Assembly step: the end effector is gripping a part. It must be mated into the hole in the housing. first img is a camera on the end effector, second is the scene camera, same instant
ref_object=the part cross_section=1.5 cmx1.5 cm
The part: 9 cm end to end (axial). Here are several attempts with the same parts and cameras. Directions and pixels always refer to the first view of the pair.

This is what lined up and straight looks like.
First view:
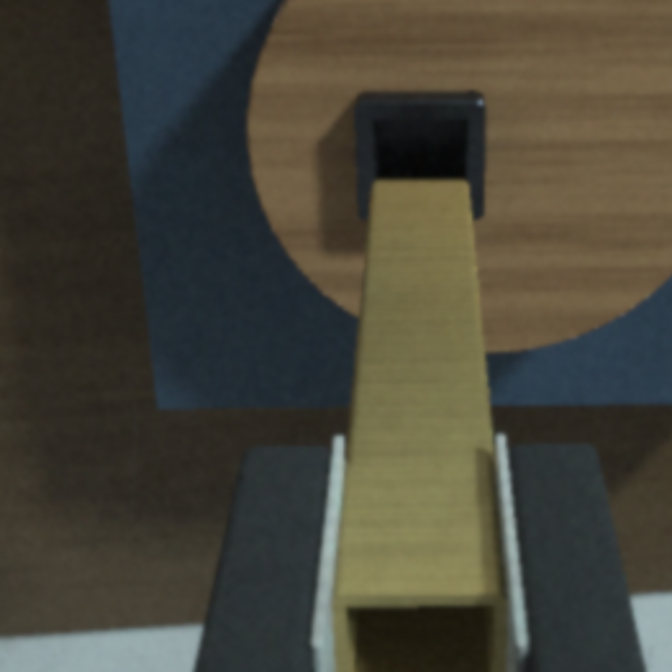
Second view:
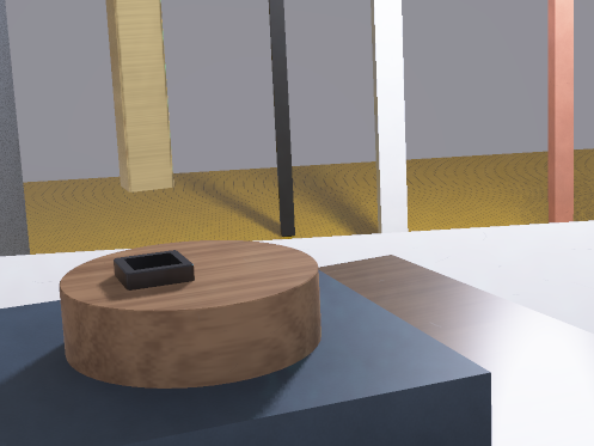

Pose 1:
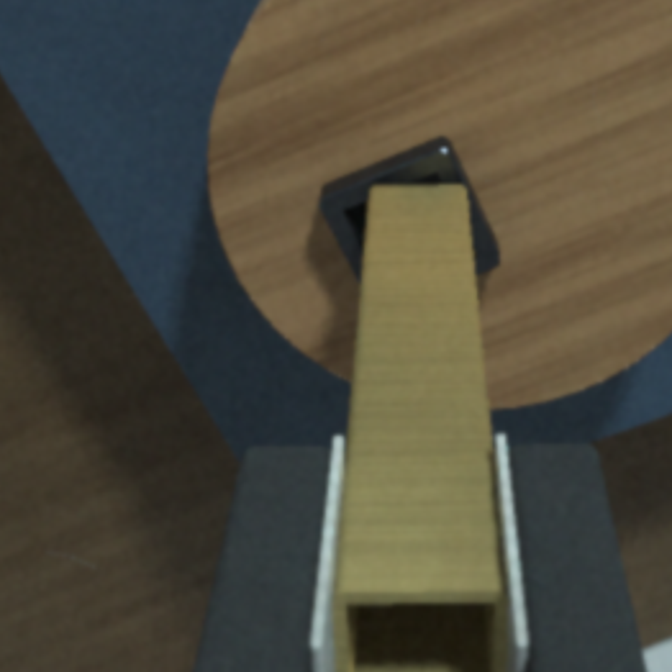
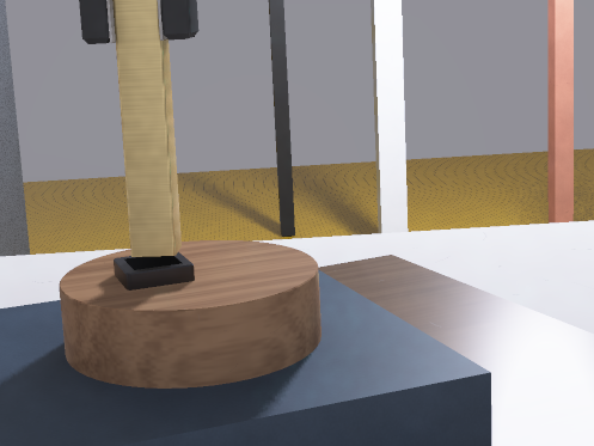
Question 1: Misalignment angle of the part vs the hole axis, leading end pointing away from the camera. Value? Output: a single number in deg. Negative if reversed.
1
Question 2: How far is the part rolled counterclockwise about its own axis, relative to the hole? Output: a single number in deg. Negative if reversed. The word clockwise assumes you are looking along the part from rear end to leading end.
-23
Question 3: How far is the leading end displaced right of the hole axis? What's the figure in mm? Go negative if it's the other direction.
1.2
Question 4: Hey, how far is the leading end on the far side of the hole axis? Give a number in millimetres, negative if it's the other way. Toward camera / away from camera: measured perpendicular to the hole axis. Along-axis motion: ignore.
-2.2
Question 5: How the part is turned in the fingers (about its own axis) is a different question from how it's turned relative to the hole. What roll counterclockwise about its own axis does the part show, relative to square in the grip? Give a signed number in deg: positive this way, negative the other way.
0
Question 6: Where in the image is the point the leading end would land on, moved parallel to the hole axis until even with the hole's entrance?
x=418, y=222
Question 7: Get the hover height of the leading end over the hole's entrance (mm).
2.9 mm
